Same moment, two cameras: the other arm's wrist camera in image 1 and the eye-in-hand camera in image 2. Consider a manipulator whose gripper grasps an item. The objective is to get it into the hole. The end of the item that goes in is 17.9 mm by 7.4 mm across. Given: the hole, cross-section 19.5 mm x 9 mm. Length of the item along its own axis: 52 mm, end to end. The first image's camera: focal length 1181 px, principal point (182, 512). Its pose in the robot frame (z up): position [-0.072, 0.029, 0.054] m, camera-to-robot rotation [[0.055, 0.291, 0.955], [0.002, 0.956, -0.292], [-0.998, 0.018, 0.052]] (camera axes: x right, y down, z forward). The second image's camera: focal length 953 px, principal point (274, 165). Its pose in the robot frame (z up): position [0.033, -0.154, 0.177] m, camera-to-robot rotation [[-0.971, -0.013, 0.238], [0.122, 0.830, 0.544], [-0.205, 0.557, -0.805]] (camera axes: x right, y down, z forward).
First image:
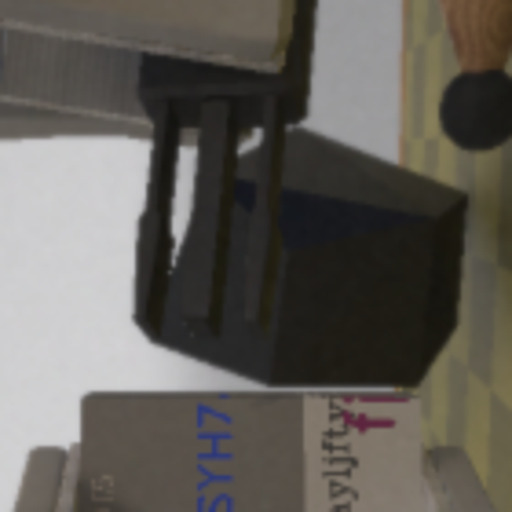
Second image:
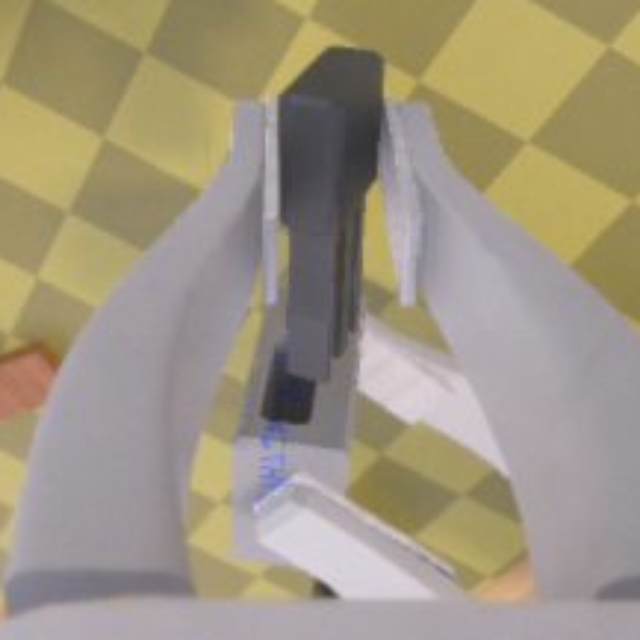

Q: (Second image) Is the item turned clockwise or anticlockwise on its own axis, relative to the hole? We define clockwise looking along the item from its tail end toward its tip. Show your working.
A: Across its tip, its midline runs from (303, 344) to (343, 355)
Matched to the hole, that would run from (302, 347) to (344, 351)
So it's rolled about 14° clockwise
Answer: clockwise

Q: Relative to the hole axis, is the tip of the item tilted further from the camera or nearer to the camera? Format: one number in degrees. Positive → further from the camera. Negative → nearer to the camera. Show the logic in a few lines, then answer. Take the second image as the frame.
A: If it were straight, the item would be seen about 45° from end-on
It's seen about 50° from end-on
Its tail end leans 50 - 45 = 5° further from the camera, so its tip points nearer to the camera
Answer: -5

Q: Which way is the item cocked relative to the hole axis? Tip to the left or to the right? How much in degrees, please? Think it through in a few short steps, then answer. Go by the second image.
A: Tip at (323, 349)
50 mm back along its center line: (333, 85)
If it were straight, that would be at (344, 101)
The difference has a component of 11.2 px to the left
At about 6.85 px/mm, that's 11.2 / 6.85 = 1.6 mm
Its tail end leans asin(1.6 / 50) = 2° that way, so its tip points to the right
Answer: right, 2°

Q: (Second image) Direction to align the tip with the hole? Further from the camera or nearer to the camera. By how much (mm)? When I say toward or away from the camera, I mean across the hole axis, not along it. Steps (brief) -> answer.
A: The second image: tip at (323, 349), hole at (292, 381)
The first image: tip at (200, 329), hole at (203, 411)
Let g be the gap along the axis, d the offset away from the second image's camera, and s the offset to the right in the second image
s ≈ 5.2 mm
In the second image it looks 5.7 mm out along the axis: 0.68 g + 0.73 d - 0.02 s = 5.7
In the first image it looks 10.2 mm out along the axis: 0.97 g - 0.02 d + 0.22 s = 10.2
Solving: g = 9.3 mm, d = -0.7 mm
Answer: further, 0.7 mm

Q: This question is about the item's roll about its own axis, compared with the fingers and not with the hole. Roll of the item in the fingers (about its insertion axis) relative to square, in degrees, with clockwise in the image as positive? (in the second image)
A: 22°

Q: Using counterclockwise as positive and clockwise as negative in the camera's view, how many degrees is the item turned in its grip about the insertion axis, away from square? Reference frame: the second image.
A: -22°
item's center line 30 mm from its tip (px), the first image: (222, 112)
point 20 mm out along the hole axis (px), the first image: (203, 263)
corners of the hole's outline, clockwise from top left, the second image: (275, 339), (322, 345), (310, 426), (258, 419)
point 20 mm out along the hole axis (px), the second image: (296, 298)
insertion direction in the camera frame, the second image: [-0.03, 0.83, 0.56]
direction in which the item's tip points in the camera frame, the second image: [-0.01, 0.88, 0.48]
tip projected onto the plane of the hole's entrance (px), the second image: (320, 386)
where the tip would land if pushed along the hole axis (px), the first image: (200, 401)

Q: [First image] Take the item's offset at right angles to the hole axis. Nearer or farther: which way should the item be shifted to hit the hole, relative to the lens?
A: Farther
